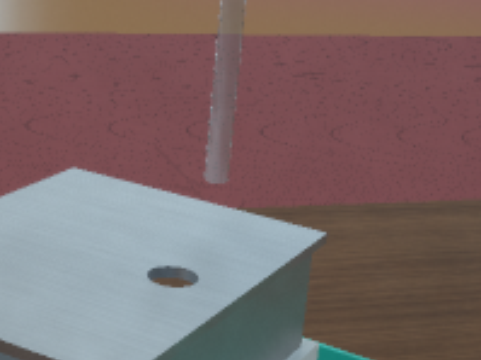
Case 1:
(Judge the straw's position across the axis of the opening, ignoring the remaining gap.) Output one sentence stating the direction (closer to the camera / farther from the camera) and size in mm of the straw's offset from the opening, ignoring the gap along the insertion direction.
The straw is 34.0 mm farther from the camera.

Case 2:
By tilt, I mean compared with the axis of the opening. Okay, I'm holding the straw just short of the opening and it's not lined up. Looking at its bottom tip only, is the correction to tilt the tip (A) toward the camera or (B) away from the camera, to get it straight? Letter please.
A

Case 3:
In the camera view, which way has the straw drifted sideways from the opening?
To the right

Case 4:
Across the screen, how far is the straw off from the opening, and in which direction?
7.9 mm to the right

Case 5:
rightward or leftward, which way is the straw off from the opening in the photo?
rightward
